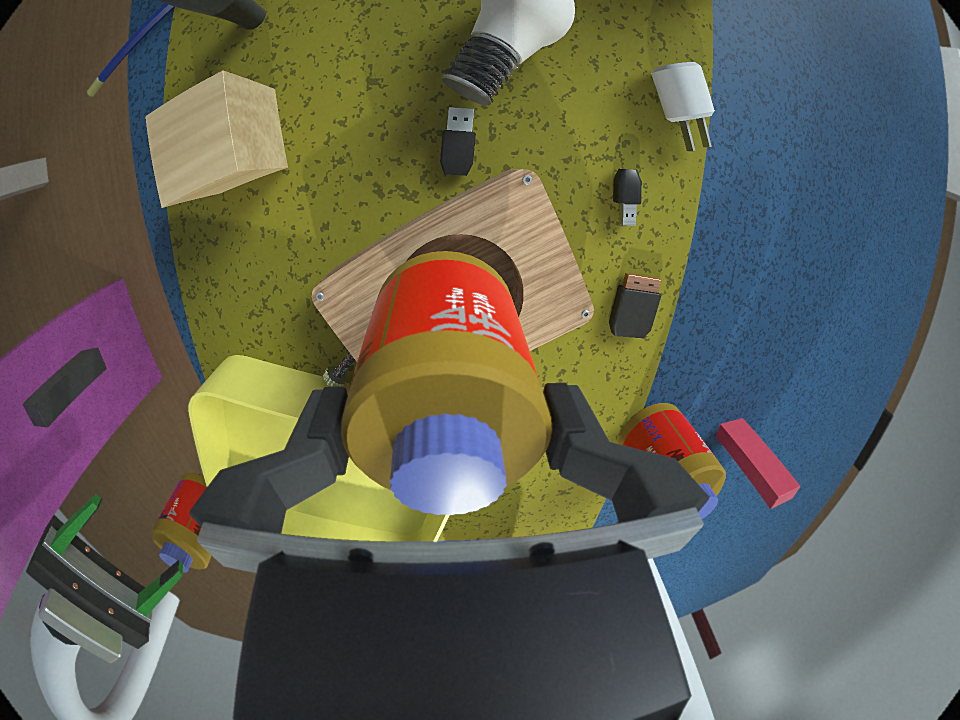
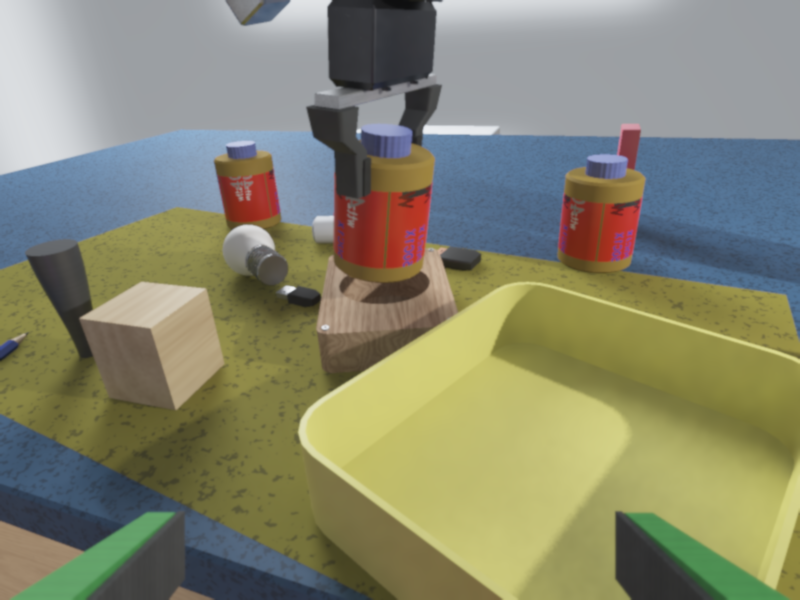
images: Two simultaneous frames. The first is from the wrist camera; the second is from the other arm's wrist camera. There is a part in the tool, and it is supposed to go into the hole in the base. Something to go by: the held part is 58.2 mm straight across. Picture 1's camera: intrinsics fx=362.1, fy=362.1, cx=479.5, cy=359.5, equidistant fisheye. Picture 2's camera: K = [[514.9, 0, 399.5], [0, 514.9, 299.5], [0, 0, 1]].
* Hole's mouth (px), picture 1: (459, 298)
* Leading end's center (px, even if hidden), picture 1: (444, 313)
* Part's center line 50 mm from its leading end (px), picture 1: (445, 394)
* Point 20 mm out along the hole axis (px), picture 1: (461, 314)
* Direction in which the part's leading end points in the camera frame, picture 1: [-0.09, -0.61, 0.79]
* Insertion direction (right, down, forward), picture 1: [-0.09, -0.50, 0.86]
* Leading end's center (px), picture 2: (378, 262)
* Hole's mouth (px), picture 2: (384, 282)
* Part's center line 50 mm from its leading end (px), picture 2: (382, 188)
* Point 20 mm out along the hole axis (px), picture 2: (382, 255)
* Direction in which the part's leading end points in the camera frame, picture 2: [-0.08, 0.86, 0.51]
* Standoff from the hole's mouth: 17.8 mm
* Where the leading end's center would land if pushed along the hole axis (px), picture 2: (380, 287)
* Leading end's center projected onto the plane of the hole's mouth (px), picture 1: (444, 299)
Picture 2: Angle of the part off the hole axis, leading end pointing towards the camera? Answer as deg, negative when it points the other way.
-4
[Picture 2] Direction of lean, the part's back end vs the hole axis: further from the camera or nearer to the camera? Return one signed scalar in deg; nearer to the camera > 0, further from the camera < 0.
4
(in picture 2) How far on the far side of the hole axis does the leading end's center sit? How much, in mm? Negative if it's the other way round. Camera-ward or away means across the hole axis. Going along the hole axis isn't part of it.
-6.4
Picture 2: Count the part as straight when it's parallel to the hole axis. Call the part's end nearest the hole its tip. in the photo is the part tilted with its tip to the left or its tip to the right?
left
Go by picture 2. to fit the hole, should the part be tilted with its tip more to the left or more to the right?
right
